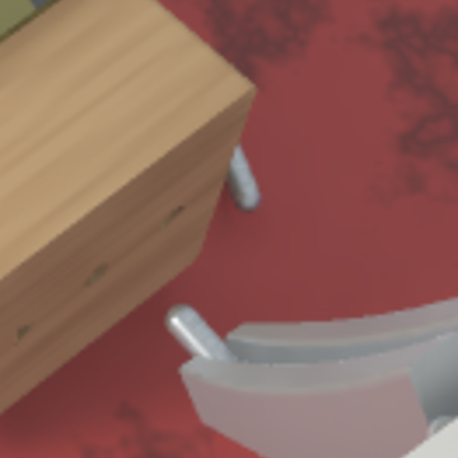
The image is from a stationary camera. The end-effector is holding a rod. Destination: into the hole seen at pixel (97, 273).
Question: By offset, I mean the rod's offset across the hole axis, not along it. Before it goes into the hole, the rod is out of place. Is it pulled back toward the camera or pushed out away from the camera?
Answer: Pulled back

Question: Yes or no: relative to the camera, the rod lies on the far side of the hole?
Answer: No

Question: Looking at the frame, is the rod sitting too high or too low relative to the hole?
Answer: Too high

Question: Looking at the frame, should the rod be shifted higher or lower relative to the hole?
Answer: Lower
